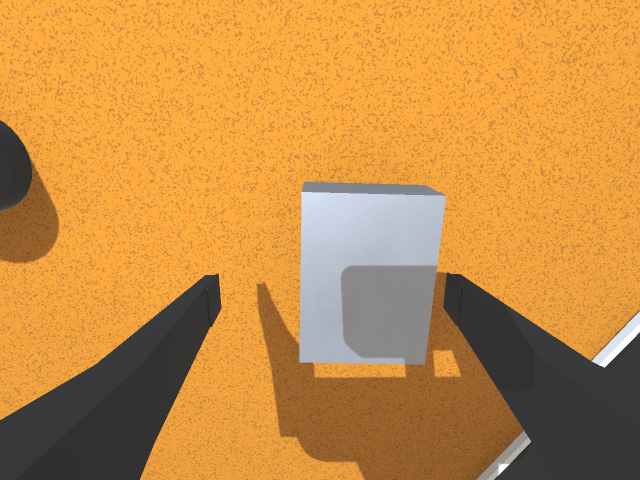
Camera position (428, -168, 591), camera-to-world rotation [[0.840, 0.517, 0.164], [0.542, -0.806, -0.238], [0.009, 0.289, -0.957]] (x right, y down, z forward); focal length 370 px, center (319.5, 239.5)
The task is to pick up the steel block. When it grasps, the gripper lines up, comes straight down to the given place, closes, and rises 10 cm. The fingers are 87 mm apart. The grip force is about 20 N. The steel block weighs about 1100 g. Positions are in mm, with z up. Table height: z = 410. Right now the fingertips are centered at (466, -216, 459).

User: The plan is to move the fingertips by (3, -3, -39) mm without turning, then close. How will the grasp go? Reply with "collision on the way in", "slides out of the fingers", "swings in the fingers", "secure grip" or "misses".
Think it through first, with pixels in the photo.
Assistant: Open fingertips: (242, 265) and (419, 264)
Their height above the table: 10 mm
Way in: a finger hits the steel block at (434, 264).
Answer: collision on the way in
